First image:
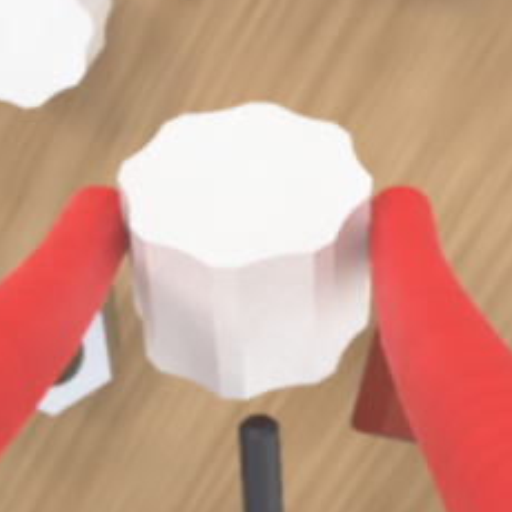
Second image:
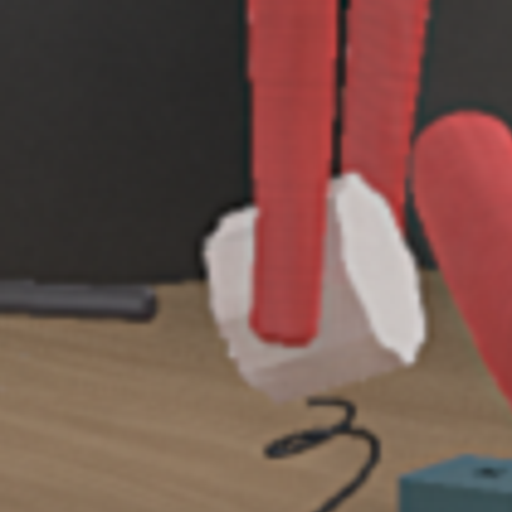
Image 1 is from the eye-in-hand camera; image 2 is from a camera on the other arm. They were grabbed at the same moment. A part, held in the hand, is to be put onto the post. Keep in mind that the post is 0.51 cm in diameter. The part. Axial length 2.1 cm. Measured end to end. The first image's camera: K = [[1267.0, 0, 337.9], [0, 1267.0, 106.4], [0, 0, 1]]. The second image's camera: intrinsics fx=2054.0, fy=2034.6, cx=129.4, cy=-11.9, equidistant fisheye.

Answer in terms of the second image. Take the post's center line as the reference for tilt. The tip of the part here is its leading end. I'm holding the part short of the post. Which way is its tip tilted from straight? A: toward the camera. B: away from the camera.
B
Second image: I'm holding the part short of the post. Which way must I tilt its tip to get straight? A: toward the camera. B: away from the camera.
A
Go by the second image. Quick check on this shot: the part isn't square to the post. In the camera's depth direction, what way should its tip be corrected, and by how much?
Toward the camera, 5°
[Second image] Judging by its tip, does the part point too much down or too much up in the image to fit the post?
down
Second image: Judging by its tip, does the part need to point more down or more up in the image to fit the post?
up
